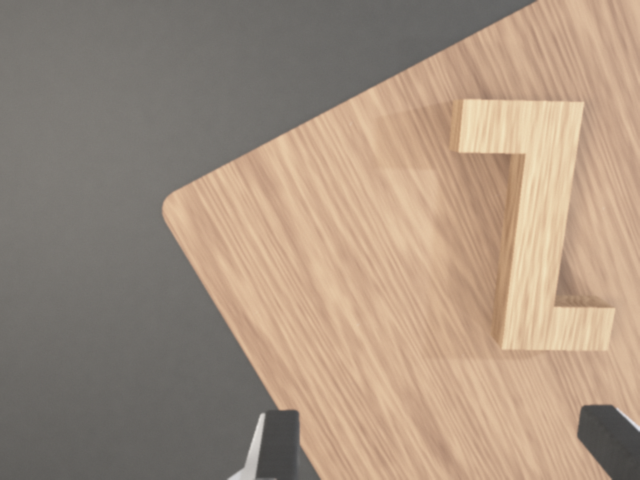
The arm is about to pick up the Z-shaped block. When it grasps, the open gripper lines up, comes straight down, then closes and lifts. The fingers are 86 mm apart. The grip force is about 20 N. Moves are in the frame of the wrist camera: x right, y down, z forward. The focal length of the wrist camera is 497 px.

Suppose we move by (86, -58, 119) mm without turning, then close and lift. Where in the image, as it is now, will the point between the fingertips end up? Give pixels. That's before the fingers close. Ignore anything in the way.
(543, 237)

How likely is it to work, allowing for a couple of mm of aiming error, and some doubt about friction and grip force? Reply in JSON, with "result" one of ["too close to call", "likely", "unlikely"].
{"result": "unlikely"}

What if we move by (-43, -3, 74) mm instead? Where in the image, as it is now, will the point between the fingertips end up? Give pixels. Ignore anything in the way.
(307, 356)

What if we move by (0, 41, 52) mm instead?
(409, 475)

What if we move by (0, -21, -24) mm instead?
(461, 377)

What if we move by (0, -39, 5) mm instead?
(435, 295)
